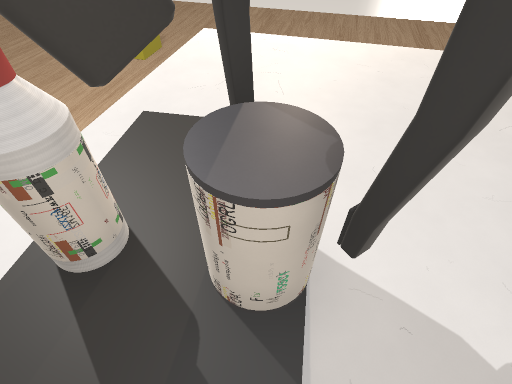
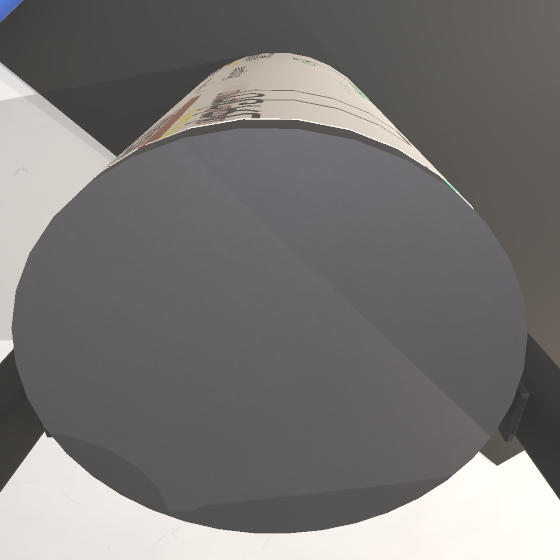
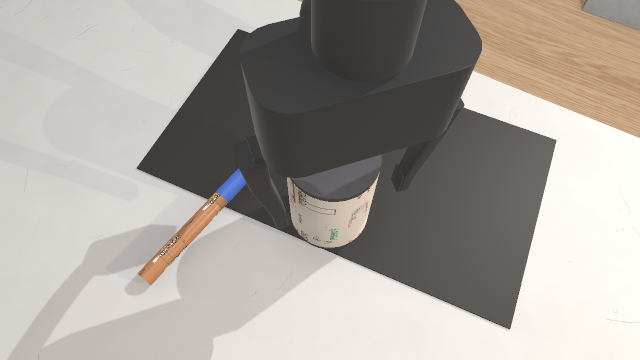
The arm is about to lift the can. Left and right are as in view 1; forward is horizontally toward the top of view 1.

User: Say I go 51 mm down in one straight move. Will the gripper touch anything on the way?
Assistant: No
